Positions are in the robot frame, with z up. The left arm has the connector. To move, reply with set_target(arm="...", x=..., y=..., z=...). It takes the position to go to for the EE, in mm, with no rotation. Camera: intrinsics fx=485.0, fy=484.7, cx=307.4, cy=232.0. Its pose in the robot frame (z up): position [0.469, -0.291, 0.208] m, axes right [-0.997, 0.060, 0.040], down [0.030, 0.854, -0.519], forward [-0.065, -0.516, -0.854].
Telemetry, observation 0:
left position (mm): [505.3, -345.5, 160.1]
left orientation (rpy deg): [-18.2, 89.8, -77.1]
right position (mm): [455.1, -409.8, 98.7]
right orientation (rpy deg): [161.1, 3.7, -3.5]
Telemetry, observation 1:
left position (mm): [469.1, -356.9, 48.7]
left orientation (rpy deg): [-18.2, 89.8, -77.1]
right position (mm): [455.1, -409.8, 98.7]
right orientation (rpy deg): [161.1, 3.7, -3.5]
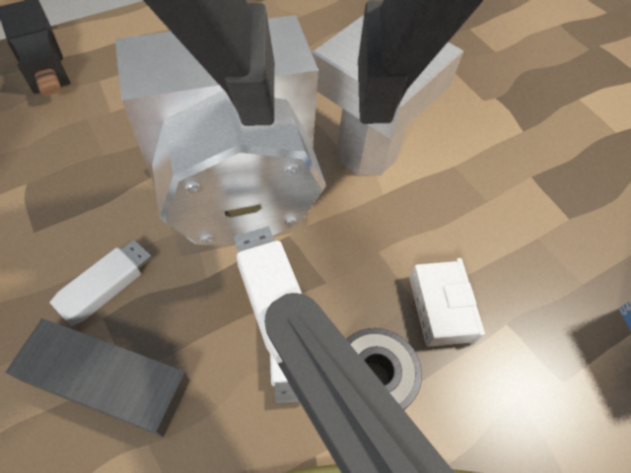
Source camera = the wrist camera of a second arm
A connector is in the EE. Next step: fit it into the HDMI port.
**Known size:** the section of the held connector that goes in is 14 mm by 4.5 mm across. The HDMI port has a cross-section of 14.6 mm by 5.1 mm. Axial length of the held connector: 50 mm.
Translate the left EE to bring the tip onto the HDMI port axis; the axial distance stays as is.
set_target(arm="left", x=470.2, y=-356.7, z=50.1)

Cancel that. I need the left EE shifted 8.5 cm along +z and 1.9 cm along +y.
set_target(arm="left", x=469.1, y=-337.9, z=133.7)

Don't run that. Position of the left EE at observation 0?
[505.3, -345.5, 160.1]
